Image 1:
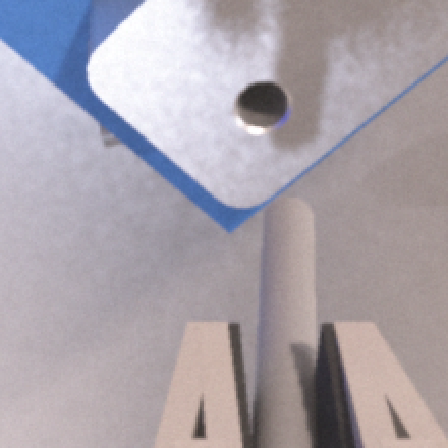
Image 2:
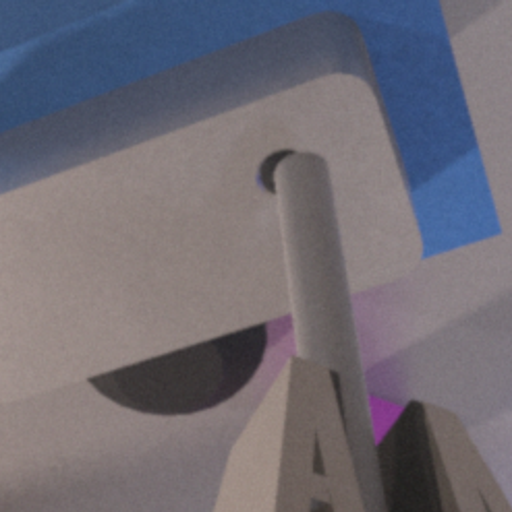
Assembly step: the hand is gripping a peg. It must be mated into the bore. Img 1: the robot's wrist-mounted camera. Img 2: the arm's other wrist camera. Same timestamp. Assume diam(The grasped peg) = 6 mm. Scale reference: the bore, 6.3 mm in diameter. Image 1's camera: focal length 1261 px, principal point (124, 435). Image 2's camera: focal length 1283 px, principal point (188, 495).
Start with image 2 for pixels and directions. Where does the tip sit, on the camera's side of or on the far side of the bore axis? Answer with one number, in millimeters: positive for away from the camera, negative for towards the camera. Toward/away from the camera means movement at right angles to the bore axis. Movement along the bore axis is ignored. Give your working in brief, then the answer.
Image 2: tip at (302, 173), bore at (286, 175)
Image 1: tip at (288, 220), bore at (262, 107)
Let g be the gap along the axis, d the offset away from image 2's camera, and s the offset to the right in image 2
s ≈ 1.8 mm
In image 2 it looks 0.0 mm out along the axis: 0.52 g + 0.86 d - 0.01 s = 0.0
In image 1 it looks 13.3 mm out along the axis: 0.51 g - 0.8 d + 0.3 s = 13.3
Solving: g = 12.9 mm, d = -7.8 mm
So: -7.8

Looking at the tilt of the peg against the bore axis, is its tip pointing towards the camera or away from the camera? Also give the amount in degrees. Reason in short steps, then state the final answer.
Tip at (302, 173)
20 mm back along its center line: (321, 307)
If it were straight, that would be at (314, 281)
The difference has a component of 28.7 px away from the camera
At about 8.23 px/mm, that's 28.7 / 8.23 = 3.5 mm
Its tail end leans asin(3.5 / 20) = 10° that way, so its tip points towards the camera
So: 10° towards

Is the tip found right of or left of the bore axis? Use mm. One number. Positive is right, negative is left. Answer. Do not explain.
1.8

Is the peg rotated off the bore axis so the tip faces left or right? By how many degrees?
1° left
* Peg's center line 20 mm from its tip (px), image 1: (286, 307)
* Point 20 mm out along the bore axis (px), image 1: (276, 202)
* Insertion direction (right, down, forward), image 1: [0.00, -0.71, 0.71]
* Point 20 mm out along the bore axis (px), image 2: (296, 272)
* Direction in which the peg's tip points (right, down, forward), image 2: [-0.05, -0.81, 0.58]
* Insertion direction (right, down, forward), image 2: [0.00, -0.71, 0.71]
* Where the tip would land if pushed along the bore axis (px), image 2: (295, 115)
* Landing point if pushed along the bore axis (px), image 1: (278, 160)

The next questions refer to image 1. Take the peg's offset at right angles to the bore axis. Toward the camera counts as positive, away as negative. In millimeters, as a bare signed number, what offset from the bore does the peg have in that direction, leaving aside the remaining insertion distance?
-7.8

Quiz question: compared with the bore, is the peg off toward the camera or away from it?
Away from it
